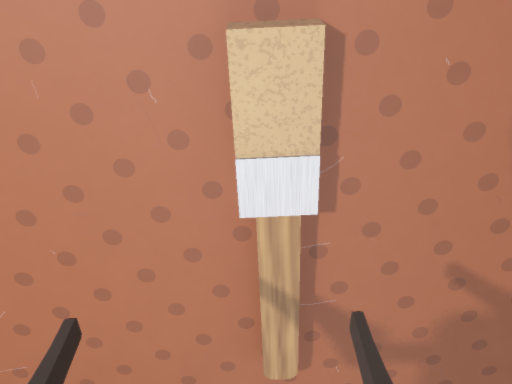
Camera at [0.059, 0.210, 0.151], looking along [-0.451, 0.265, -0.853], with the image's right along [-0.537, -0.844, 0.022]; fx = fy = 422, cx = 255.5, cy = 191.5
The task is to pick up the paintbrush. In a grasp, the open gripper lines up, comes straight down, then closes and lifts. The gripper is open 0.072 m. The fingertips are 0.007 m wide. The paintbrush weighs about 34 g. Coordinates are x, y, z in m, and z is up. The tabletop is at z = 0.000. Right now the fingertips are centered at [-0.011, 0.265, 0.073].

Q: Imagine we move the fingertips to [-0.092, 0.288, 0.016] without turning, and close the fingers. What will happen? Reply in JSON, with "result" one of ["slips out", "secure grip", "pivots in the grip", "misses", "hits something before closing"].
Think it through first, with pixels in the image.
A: Open fingertips: [206, 347] and [356, 343]
Their height above the table: 0.016 m
Way in: clear.
Between the pads: nothing. They close 0.004 m short of it.
Answer: {"result": "misses"}
